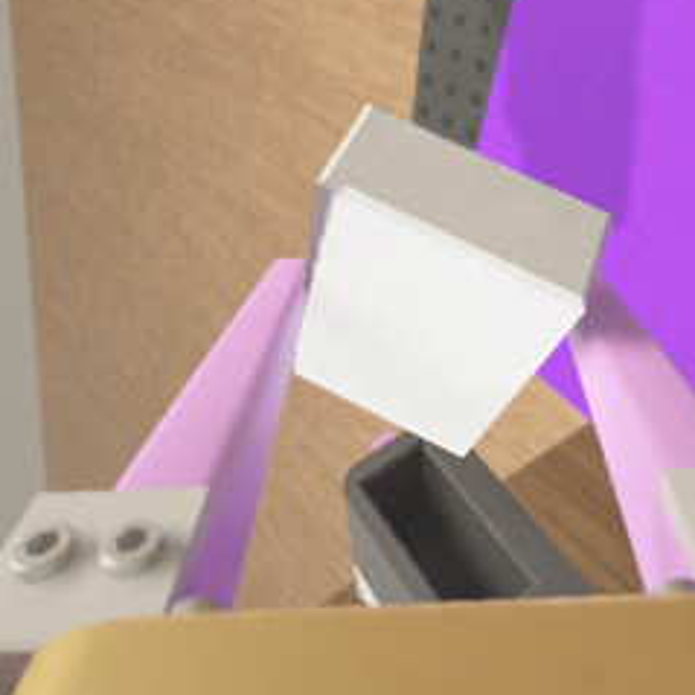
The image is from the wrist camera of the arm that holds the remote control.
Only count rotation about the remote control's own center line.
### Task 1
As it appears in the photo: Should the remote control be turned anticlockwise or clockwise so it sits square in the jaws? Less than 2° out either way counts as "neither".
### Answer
anticlockwise

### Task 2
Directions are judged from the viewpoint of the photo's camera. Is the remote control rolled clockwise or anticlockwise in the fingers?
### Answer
clockwise

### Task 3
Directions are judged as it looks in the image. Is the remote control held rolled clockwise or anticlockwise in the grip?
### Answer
clockwise
